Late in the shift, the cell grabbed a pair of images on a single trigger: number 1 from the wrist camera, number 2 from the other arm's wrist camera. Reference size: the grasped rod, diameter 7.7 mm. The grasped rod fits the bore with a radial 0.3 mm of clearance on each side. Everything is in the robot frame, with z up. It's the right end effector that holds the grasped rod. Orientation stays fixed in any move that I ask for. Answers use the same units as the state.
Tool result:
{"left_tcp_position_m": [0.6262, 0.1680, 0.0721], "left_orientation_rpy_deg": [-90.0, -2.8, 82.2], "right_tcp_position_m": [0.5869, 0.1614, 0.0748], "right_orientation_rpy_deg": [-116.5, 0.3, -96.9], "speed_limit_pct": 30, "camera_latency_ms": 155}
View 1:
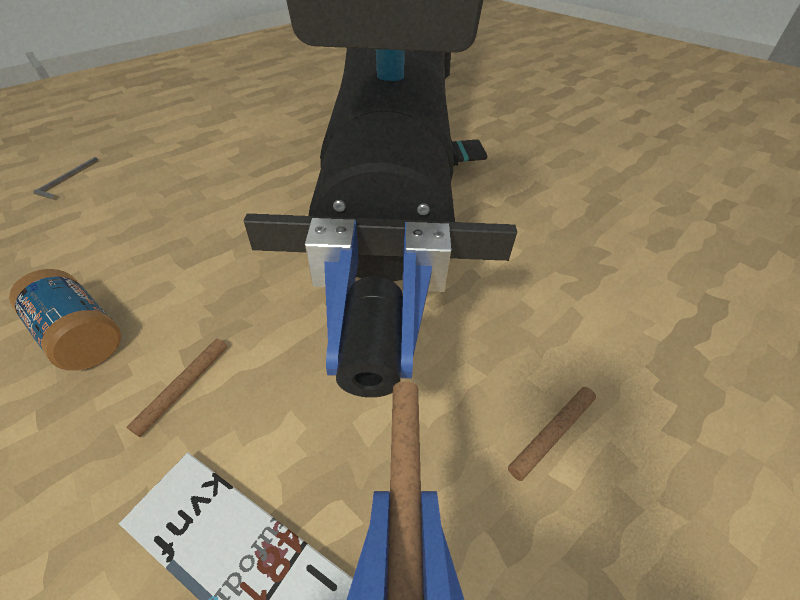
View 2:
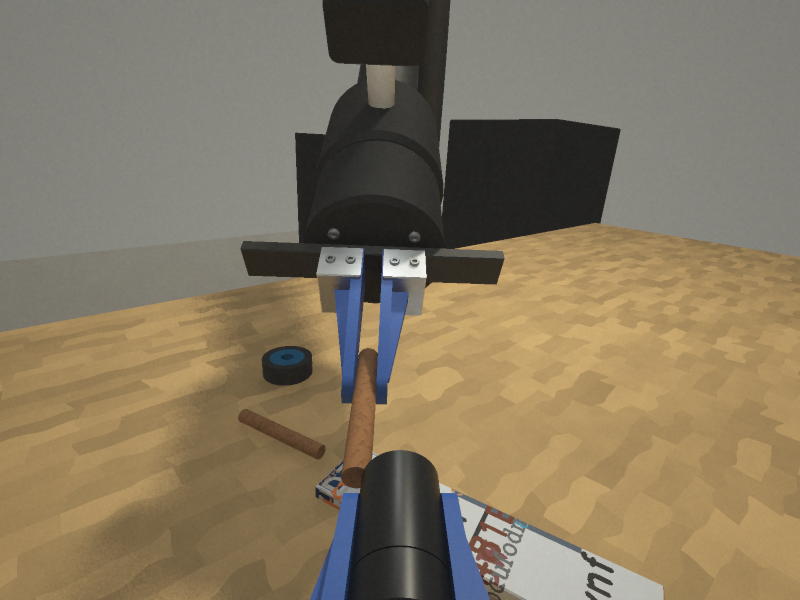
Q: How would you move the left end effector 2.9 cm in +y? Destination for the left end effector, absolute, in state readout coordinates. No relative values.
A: [0.6262, 0.1970, 0.0721]
